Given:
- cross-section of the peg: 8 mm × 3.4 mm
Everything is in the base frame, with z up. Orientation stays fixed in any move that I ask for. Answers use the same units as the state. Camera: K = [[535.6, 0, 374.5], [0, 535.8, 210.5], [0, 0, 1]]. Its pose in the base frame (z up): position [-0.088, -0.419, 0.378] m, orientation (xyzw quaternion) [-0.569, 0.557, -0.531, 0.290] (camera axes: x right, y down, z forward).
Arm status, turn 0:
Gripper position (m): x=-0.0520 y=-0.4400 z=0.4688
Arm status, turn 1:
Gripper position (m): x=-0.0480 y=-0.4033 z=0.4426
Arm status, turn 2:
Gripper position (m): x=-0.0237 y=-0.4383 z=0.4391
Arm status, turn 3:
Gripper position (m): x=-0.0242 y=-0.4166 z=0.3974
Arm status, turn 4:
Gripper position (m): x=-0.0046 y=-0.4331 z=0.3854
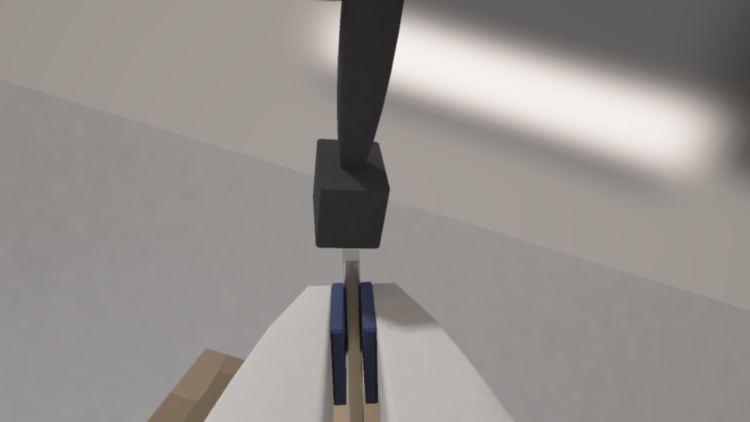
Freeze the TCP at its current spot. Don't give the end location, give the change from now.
x=0.0000 y=0.0000 z=0.0000
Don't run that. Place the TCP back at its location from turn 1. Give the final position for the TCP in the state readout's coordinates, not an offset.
x=-0.0480 y=-0.4033 z=0.4426
